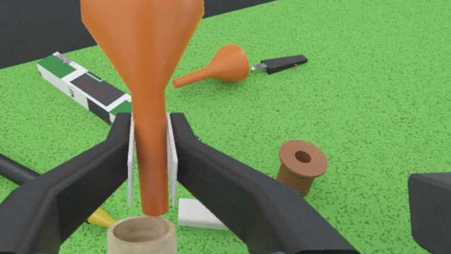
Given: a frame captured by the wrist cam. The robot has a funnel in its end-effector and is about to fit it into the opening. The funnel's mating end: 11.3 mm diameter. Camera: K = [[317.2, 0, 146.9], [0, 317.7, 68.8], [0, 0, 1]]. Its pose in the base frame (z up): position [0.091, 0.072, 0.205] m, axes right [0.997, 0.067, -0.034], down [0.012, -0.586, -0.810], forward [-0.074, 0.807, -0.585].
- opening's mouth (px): [141, 228]
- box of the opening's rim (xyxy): [112, 217, 169, 242]
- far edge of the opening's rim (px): [141, 217]
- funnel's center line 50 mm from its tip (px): [145, 56]
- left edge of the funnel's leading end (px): [141, 210]
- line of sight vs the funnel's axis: 64 deg
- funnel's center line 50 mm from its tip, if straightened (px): [147, 57]
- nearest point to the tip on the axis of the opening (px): [140, 218]
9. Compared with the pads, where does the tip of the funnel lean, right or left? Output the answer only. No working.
right
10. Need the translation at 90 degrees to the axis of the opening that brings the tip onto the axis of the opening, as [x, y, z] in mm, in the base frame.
[-4.2, -5.6, 4.2]
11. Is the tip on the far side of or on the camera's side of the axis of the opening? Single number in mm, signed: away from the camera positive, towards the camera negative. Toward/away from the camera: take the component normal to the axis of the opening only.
+6.6
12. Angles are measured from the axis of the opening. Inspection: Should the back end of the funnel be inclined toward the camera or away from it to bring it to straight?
The back end should be inclined 6° away from the camera.
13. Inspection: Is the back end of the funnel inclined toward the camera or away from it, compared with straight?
The back end is inclined 6° toward the camera.
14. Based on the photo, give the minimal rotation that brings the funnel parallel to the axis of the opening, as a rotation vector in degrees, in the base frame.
[-6, 0, -1]
